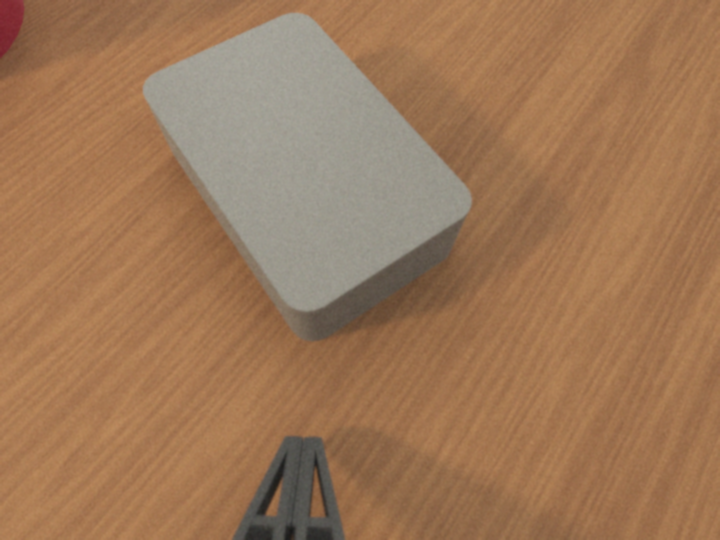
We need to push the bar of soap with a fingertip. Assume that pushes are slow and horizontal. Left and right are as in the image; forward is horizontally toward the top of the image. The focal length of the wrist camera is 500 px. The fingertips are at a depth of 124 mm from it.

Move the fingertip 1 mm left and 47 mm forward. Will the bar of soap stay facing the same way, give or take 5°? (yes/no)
yes
